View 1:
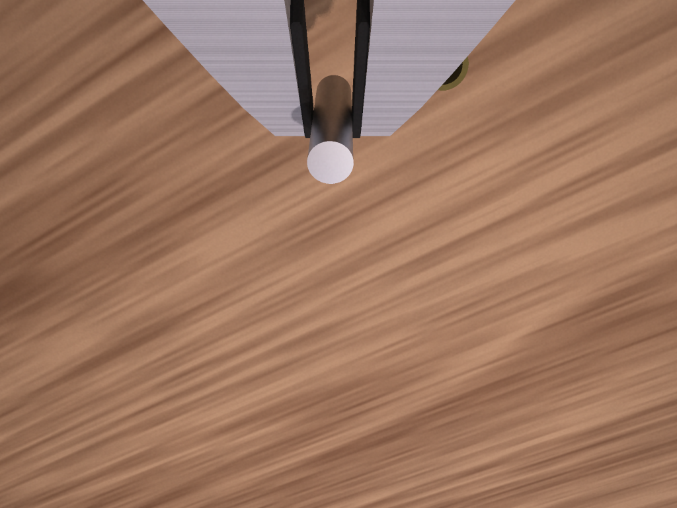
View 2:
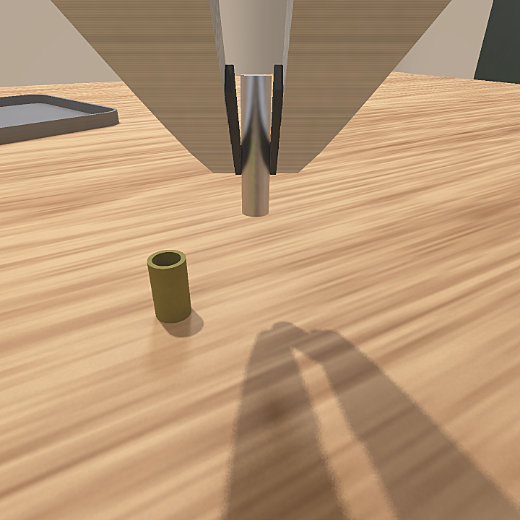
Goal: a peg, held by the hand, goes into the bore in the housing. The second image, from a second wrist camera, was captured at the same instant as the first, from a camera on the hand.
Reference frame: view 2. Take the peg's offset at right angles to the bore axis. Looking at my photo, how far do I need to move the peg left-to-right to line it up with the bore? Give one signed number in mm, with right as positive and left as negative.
-22 mm
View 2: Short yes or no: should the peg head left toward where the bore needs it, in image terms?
Yes
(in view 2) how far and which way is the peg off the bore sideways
22 mm right
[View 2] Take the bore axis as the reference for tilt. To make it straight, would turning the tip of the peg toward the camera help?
No
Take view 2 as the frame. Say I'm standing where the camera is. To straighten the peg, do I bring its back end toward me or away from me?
Toward
